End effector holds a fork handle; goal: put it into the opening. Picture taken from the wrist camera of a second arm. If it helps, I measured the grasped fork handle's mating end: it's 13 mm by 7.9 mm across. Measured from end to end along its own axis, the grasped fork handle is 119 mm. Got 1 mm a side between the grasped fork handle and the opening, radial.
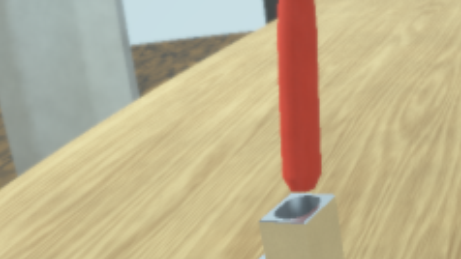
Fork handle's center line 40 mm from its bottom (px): (297, 33)
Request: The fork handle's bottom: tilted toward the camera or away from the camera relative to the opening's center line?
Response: Toward
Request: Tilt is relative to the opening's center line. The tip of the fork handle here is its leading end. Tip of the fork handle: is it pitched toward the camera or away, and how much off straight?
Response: Toward, 12°
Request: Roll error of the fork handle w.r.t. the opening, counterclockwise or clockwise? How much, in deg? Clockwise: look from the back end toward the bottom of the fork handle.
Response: Counterclockwise, 2 degrees
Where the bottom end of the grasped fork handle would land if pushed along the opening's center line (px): (304, 200)
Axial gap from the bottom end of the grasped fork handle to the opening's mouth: 3 mm
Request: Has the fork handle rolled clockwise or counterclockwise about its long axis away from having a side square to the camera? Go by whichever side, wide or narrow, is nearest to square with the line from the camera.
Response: Clockwise
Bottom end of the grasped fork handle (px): (303, 190)
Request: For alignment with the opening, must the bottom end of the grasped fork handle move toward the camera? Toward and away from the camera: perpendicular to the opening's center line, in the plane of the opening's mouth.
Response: Yes
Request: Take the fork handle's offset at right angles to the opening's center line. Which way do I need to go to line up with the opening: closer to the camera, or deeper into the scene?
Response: Closer to the camera.
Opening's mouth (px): (297, 206)
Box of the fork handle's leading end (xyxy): [291, 187, 314, 192]
